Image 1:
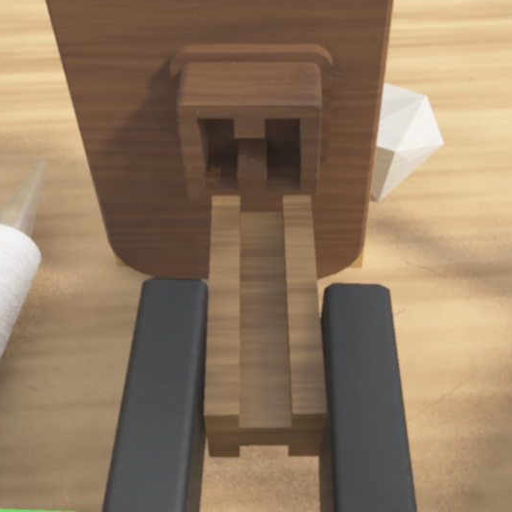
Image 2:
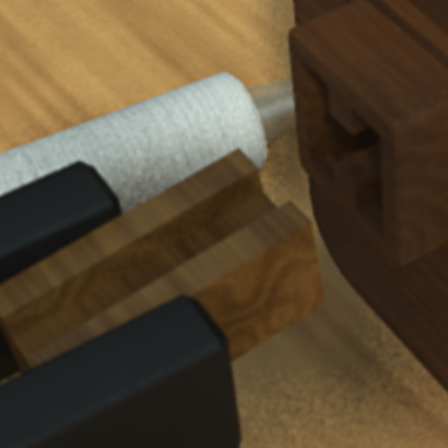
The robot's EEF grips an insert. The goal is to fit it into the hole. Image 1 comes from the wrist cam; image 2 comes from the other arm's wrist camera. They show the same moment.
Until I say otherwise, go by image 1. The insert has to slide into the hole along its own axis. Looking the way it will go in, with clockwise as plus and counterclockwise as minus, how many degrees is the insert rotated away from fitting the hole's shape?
+2°

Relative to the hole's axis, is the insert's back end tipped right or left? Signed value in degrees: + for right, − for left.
3

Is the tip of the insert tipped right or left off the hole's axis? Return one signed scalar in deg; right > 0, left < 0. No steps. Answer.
-3

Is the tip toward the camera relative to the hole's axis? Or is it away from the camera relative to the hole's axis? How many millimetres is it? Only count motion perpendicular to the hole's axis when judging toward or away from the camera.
Away, 5 mm

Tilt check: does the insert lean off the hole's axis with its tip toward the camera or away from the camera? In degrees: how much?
Toward, 5°

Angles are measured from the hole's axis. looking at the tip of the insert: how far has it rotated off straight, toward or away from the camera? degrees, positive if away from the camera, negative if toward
-5°
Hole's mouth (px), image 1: (250, 156)
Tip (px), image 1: (260, 224)
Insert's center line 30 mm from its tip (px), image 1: (264, 418)
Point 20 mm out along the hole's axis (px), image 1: (245, 256)
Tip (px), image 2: (282, 225)
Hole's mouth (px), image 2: (342, 149)
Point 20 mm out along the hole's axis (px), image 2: (190, 222)
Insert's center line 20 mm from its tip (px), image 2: (132, 316)
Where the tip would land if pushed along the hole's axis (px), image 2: (353, 191)
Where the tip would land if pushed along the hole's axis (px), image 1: (262, 178)
